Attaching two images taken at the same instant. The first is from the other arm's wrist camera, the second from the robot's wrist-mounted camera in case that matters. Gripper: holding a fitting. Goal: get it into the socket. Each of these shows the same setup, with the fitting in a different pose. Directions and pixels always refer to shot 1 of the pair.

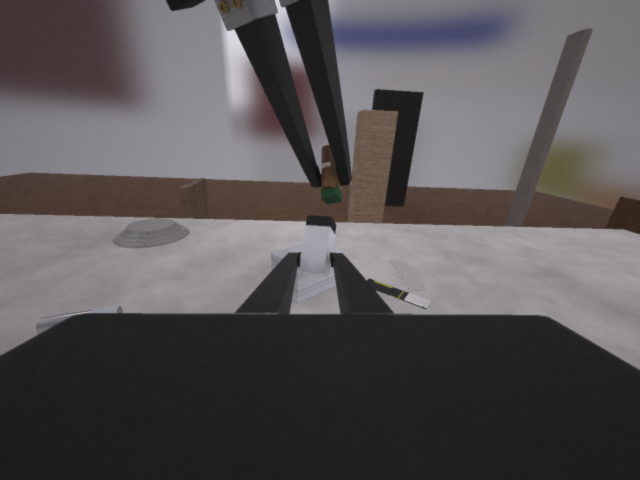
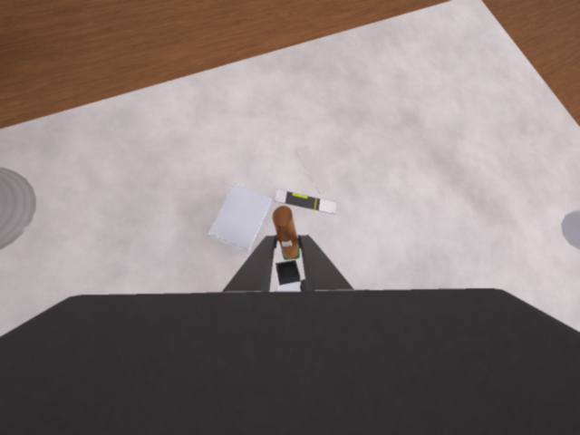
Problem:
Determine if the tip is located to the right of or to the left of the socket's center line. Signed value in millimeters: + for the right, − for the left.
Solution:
4.6
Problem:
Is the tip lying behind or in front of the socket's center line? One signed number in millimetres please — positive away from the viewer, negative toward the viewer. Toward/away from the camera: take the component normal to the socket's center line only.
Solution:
1.2
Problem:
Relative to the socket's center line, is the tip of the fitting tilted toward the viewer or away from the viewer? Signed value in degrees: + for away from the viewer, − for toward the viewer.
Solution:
-3.3
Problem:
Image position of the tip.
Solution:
(331, 199)

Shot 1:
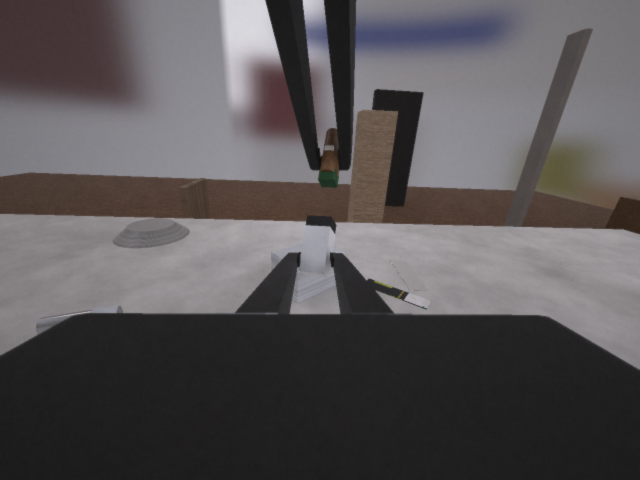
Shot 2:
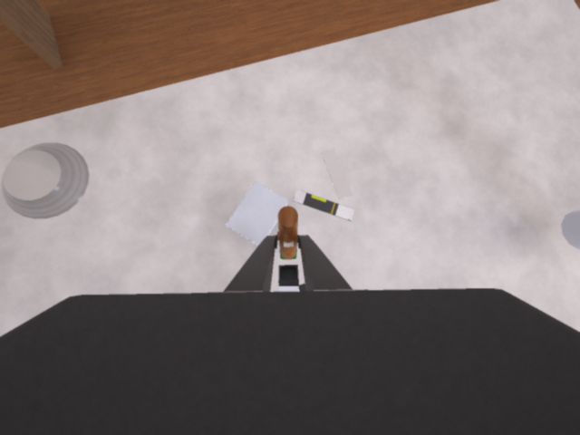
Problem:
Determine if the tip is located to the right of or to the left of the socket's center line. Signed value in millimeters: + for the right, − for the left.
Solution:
0.0
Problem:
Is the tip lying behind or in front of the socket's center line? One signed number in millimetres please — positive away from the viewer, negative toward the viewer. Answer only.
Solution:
0.0
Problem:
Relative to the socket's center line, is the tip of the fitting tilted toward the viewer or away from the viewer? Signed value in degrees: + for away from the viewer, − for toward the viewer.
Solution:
0.0
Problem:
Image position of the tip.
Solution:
(327, 183)

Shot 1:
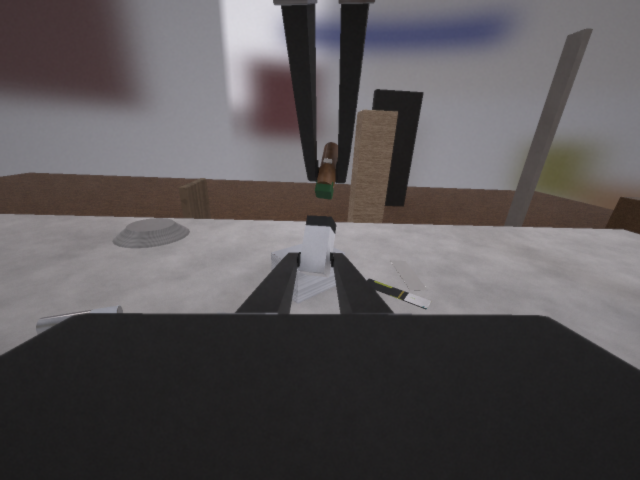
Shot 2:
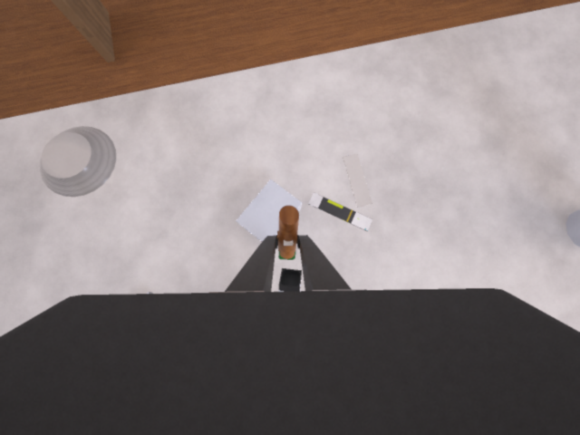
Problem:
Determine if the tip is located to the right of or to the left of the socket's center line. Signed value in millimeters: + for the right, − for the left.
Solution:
-2.0
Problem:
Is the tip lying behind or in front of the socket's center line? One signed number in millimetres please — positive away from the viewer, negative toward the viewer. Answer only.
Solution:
8.0
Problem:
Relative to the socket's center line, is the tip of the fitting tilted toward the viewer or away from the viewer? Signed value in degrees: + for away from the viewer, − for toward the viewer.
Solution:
-1.9
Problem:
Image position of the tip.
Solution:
(323, 195)

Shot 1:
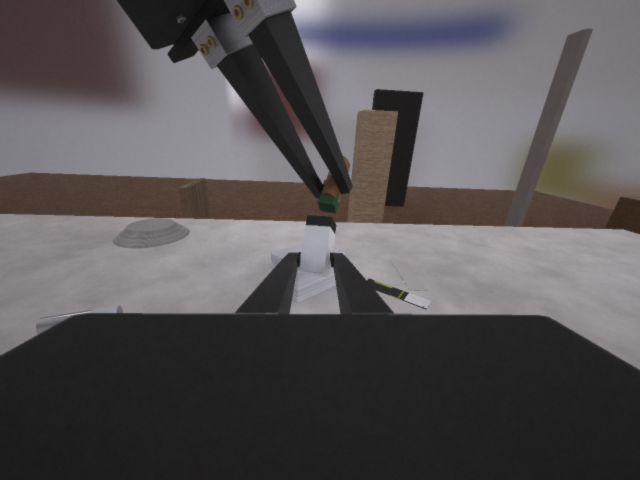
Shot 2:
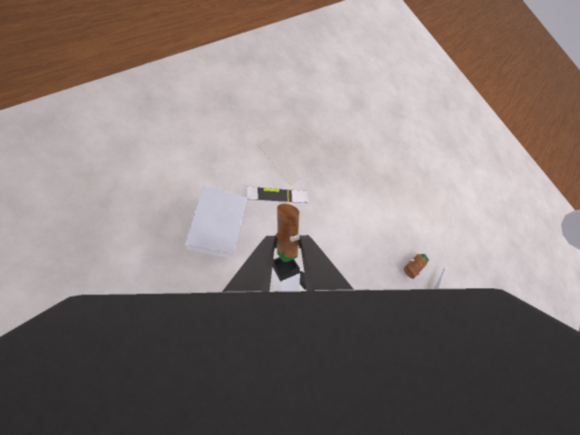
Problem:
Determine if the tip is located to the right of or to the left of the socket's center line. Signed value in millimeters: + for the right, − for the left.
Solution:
2.0
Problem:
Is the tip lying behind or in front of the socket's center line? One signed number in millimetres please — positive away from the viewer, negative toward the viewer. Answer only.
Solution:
-0.3
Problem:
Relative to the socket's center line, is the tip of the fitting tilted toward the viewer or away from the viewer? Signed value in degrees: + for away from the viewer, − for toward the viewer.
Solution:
-7.1
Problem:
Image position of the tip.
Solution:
(327, 208)

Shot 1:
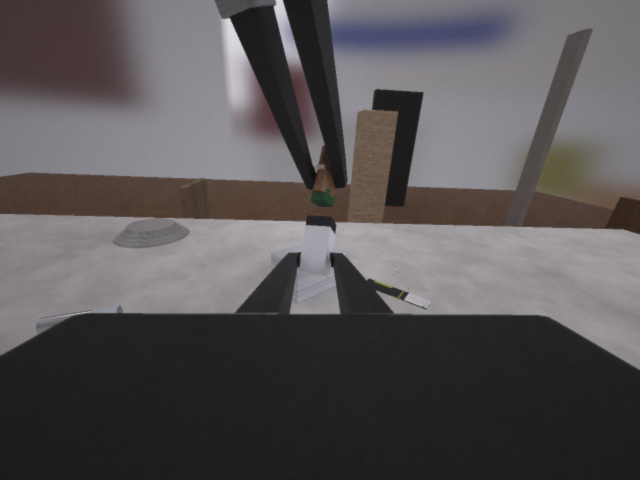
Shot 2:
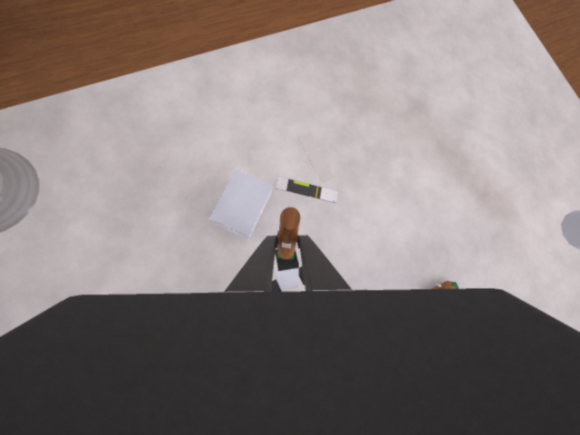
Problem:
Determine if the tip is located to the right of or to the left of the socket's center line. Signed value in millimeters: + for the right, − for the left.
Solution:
-2.1
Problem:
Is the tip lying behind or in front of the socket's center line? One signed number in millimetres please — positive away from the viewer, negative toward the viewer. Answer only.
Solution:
-3.7
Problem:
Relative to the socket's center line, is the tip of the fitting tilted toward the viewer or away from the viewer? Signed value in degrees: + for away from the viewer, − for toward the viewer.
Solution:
4.5
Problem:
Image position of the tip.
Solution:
(321, 204)
